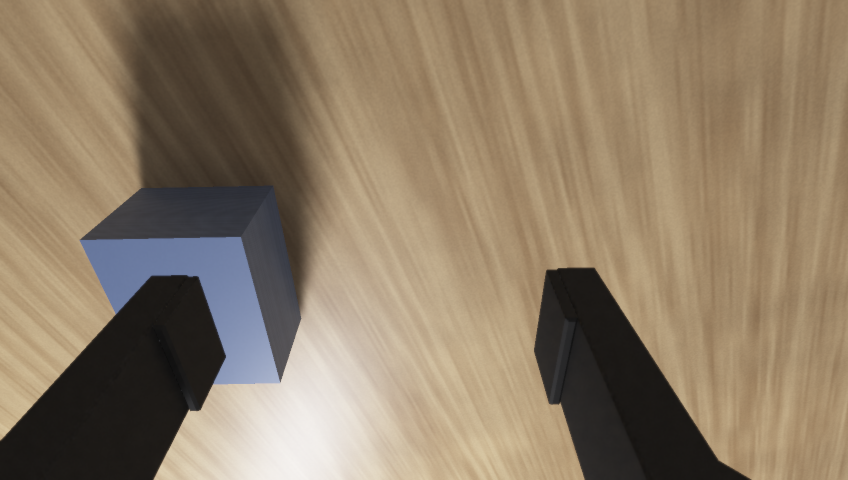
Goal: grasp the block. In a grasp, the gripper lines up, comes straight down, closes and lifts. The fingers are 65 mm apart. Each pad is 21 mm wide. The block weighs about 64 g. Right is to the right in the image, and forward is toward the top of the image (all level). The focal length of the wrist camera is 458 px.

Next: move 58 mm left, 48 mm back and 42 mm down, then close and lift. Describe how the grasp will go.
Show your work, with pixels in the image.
Open fingertips: [123, 344] and [318, 340]
Their height above the table: 20 mm
Way in: clear.
The fingers overlap it by 11 mm from their tips.
Width at the pads: 41 mm
Once gripped, the pads press on it head-on.
Weight: about 64 g
Center of mass: [211, 286], 21 mm horizontally from the middle of where it's gripped
The pads can hold that.
Answer: It's held firmly, and lifts cleanly.

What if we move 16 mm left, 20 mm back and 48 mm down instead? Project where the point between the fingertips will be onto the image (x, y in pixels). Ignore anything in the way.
[339, 260]

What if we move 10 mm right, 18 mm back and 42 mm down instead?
[426, 265]

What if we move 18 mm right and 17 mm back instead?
[462, 374]

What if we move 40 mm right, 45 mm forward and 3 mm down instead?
[623, 76]

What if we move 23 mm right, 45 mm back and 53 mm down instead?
[461, 311]

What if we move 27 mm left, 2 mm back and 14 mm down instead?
[263, 281]

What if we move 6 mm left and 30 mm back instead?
[360, 412]
